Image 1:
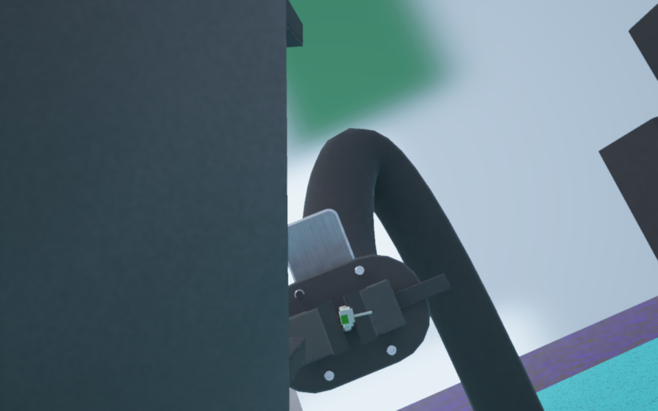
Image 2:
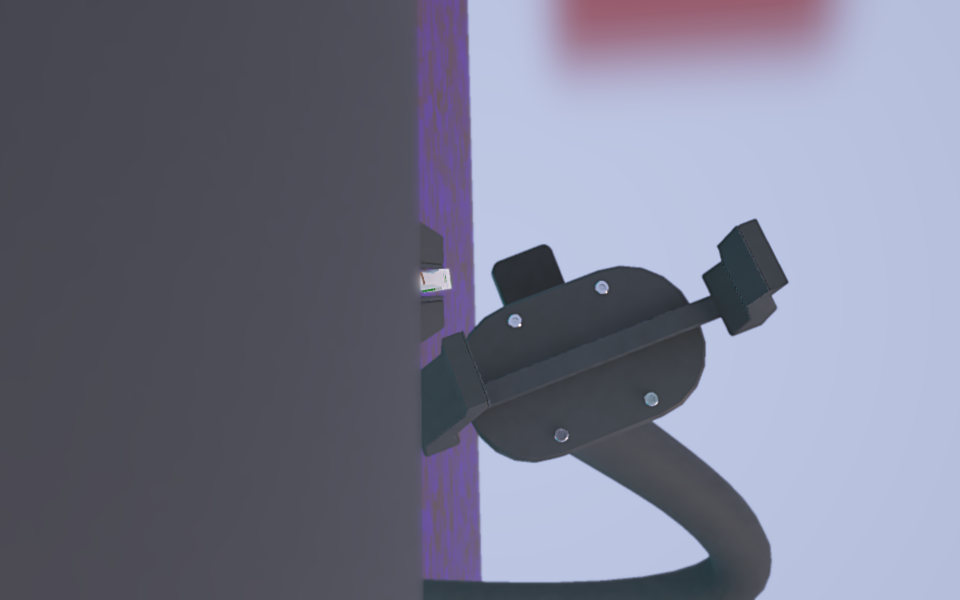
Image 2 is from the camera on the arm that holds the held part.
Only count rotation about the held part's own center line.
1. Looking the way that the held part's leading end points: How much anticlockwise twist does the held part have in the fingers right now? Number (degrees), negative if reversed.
9

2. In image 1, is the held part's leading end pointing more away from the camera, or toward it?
toward

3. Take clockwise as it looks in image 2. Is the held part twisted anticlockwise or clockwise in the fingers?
anticlockwise

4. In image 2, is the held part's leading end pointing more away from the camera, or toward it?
away
